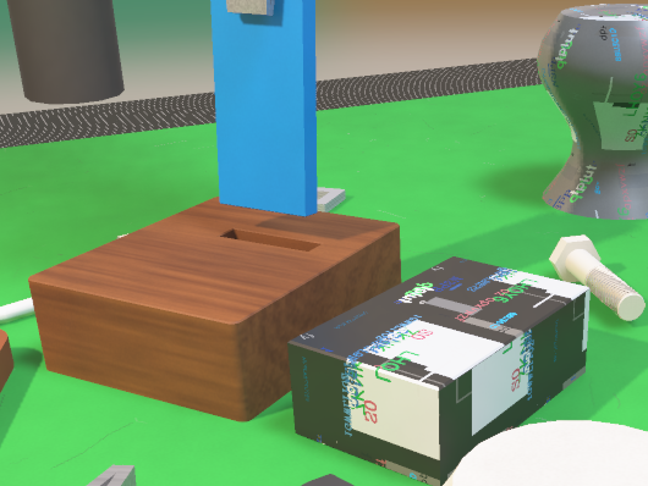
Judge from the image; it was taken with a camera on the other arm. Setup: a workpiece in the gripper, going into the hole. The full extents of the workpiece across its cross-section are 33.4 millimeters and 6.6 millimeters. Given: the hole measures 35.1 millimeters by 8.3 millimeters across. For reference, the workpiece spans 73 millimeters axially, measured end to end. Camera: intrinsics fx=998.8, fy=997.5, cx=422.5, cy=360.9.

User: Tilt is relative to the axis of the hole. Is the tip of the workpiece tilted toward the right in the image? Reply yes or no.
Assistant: no
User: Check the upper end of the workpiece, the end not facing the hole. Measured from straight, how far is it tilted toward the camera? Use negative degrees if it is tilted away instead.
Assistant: -5°
